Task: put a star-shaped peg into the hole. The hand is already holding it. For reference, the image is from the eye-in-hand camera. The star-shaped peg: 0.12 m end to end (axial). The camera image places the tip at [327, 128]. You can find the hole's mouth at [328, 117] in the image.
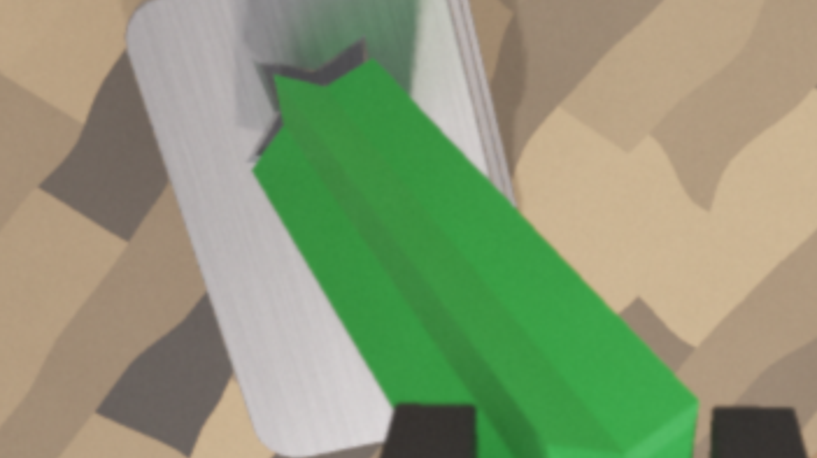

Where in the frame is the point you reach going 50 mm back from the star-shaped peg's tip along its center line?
[417, 246]
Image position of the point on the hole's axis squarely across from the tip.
[326, 127]
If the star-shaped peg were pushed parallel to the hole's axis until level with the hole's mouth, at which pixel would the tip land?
[328, 118]
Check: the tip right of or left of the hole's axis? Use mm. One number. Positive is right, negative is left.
+0.2
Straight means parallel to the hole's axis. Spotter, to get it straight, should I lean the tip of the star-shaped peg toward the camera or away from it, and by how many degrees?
Toward the camera, 7°
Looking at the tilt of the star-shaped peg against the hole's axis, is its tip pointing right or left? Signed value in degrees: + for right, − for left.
-19
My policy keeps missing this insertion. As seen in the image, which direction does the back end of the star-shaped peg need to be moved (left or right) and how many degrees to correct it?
Left, 19 degrees
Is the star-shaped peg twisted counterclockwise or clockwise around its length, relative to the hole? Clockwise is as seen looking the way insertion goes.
Clockwise
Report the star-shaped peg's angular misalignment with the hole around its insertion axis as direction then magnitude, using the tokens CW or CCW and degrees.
CW 11
